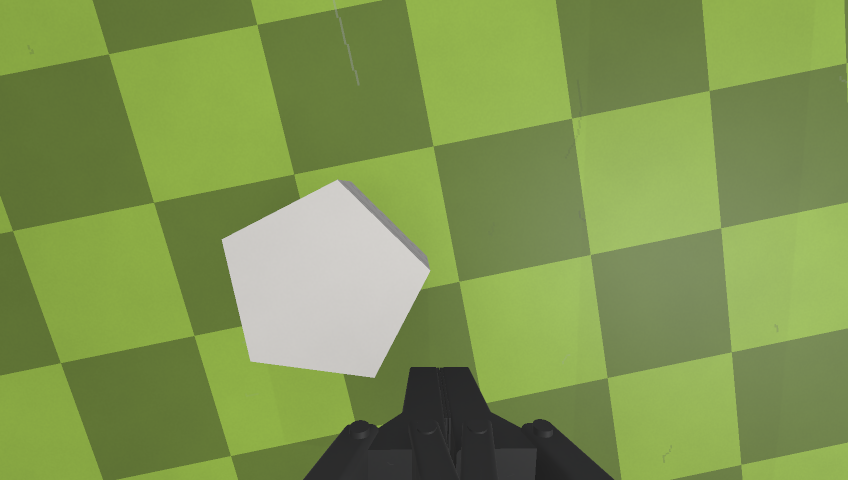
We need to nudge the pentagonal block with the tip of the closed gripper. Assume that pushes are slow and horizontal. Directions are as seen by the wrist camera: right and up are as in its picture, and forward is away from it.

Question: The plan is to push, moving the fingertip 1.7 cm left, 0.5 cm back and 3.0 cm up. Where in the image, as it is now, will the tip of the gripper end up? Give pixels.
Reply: (384, 305)

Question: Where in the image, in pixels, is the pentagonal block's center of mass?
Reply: (332, 278)

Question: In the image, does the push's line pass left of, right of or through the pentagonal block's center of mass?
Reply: Right of it

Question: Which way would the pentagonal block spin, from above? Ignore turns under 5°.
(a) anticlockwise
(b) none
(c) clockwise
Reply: a
